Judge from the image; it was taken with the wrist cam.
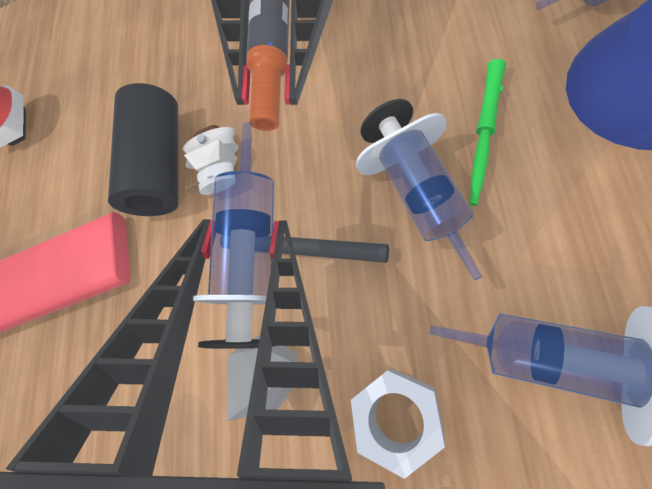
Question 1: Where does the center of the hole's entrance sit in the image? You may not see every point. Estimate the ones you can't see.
(264, 124)

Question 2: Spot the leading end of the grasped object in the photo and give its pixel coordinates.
(247, 124)

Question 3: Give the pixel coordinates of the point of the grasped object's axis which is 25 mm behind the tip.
(244, 184)

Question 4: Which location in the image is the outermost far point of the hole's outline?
(263, 128)

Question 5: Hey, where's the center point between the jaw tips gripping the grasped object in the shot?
(245, 224)

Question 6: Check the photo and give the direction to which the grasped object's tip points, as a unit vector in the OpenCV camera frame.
[0.00, -0.98, 0.20]

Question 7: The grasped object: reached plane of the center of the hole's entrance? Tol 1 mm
yes

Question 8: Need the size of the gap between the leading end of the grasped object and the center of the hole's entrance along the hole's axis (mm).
0

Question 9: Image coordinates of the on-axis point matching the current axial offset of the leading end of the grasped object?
(264, 124)

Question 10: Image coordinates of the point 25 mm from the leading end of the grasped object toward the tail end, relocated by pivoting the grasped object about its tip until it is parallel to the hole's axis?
(244, 184)

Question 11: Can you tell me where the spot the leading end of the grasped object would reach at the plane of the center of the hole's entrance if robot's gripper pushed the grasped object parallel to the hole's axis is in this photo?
(247, 123)

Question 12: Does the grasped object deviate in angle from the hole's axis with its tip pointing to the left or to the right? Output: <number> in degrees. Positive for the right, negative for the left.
-1

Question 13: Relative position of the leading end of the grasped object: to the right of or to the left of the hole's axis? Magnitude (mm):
7 mm left
